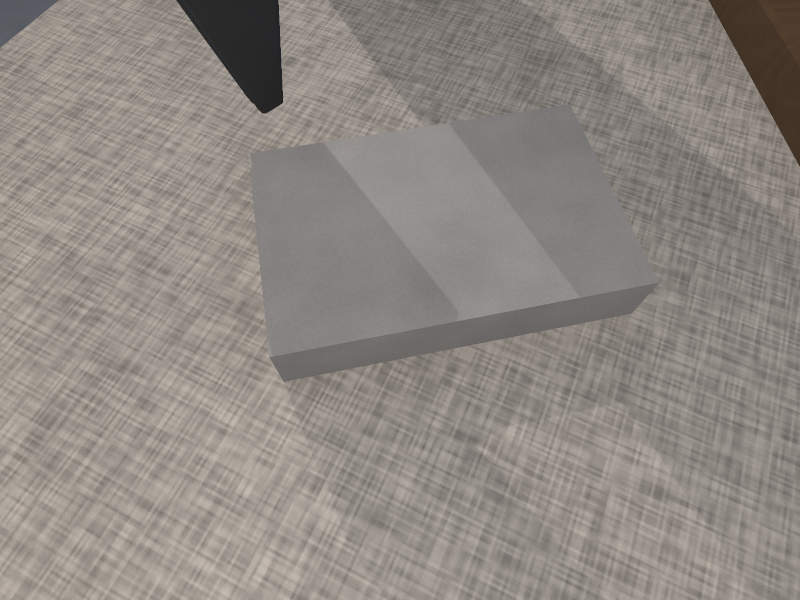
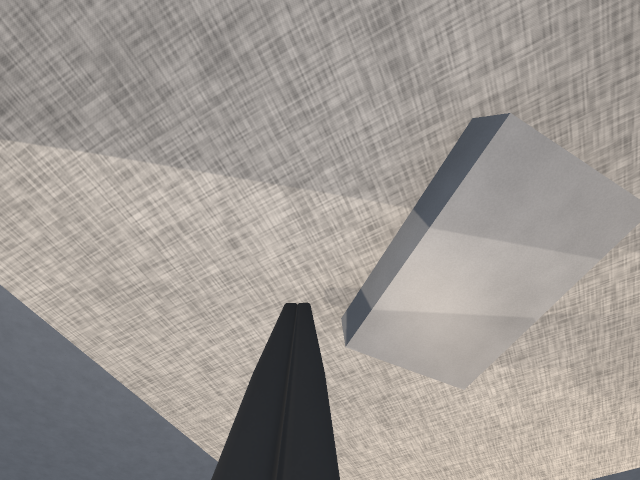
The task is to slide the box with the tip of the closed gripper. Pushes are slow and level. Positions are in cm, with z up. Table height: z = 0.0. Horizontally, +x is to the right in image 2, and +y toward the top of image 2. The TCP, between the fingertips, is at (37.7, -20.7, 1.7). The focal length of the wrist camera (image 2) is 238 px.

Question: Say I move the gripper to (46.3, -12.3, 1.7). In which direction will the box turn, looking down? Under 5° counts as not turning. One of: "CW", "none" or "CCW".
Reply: CW
